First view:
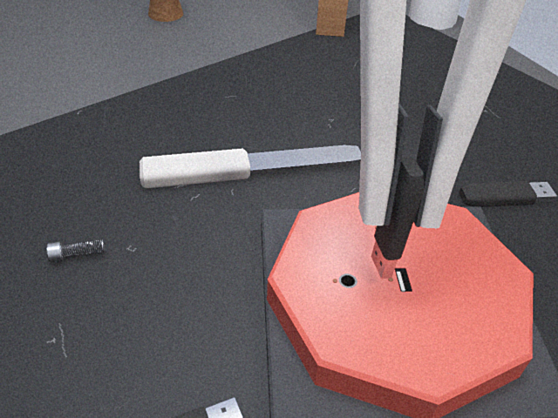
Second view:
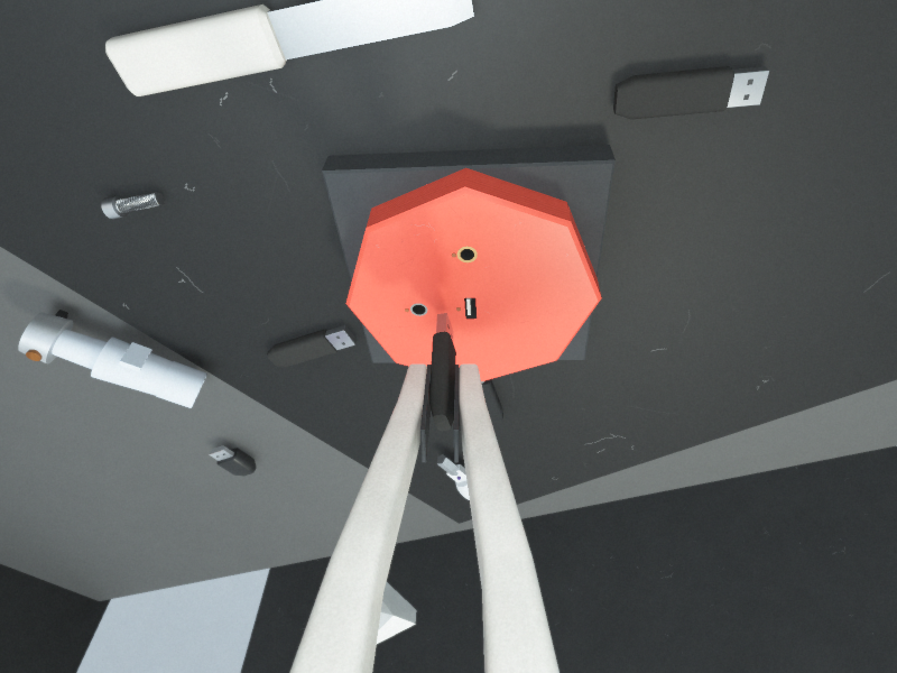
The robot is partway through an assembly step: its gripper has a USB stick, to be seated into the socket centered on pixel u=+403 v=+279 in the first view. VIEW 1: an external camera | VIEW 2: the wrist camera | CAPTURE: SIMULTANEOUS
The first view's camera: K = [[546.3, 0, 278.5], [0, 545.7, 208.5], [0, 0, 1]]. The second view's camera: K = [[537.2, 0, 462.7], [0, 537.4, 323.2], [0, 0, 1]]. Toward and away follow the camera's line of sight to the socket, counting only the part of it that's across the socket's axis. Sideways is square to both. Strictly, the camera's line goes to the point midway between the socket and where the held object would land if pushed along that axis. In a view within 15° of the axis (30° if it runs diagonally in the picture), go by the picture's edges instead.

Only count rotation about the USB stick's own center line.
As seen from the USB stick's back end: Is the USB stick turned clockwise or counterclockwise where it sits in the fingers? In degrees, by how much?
13 degrees counterclockwise
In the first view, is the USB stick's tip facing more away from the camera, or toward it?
away
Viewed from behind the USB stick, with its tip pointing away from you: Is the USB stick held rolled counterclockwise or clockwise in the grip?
counterclockwise
